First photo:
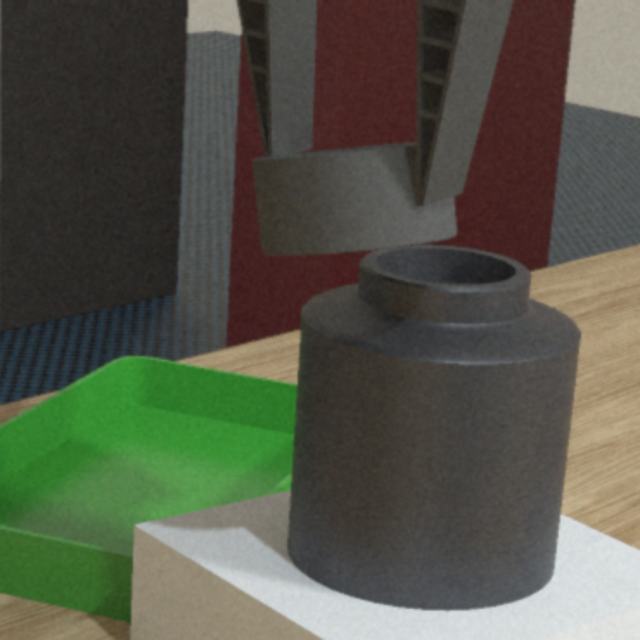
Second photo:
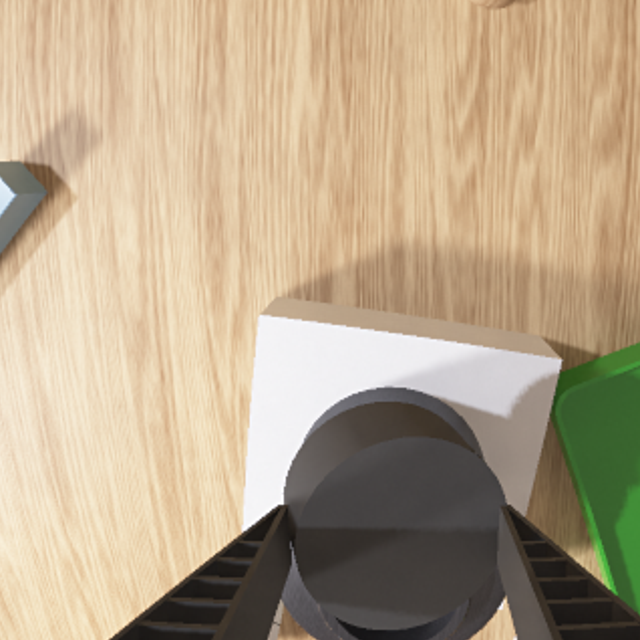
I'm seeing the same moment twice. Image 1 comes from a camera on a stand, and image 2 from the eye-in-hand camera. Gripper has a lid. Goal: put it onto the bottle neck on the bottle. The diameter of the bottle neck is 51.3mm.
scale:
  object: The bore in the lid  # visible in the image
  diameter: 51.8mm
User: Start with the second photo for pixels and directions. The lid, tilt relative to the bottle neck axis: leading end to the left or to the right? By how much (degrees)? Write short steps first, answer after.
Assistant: Leading end at x=380, y=494
20 mm back along its center line: x=399, y=529
If it were straight, that would be at x=380, y=529
The difference has a component of 18.7 px to the right
At about 3.97 px/mm, that's 18.7 / 3.97 = 4.7 mm
Its back end leans asin(4.7 / 20) = 14° that way, so its leading end points to the left
Answer: Left, 14°
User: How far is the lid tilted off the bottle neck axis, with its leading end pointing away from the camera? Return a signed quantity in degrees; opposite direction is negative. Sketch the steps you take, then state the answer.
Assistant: Leading end at x=380, y=494
20 mm back along its center line: x=399, y=529
If it were straight, that would be at x=380, y=529
The difference has a component of 1.1 px further from the camera
At about 3.49 px/mm, that's 1.1 / 3.49 = 0.3 mm
Its back end leans asin(0.3 / 20) = 1° that way, so its leading end points nearer to the camera
Answer: -1
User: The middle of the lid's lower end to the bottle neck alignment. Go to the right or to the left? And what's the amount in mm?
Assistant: Right, 3.4 mm
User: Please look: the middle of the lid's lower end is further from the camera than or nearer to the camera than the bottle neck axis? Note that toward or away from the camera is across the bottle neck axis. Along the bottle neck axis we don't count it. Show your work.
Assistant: The second photo: leading end at x=380, y=494, bottle neck at x=394, y=597
The first photo: leading end at x=359, y=243, bottle neck at x=446, y=265
Let g be the gap along the axis, d the offset away from the second photo's camera, and s the offset to the right in the second photo
s ≈ -3.4 mm
In the second photo it looks -28.5 mm out along the axis: 0.56 g + 0.83 d + 0.01 s = -28.5
In the first photo it looks 4.0 mm out along the axis: 0.97 g + 0.19 d + 0.15 s = 4.0
Solving: g = 13.1 mm, d = -43.1 mm
Answer: Nearer
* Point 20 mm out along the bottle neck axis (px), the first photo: x=451, y=199
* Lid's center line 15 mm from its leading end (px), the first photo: x=354, y=189
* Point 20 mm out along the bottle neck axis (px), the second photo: x=395, y=635
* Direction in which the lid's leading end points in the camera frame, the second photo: [-0.32, -0.36, 0.88]
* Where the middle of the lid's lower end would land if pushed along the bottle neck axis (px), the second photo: x=380, y=474
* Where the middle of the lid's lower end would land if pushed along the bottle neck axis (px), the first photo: x=356, y=290
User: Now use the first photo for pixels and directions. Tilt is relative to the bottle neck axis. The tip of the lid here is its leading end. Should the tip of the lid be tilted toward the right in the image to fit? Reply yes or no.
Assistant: no
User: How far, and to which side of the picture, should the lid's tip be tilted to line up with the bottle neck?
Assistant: 10° to the left
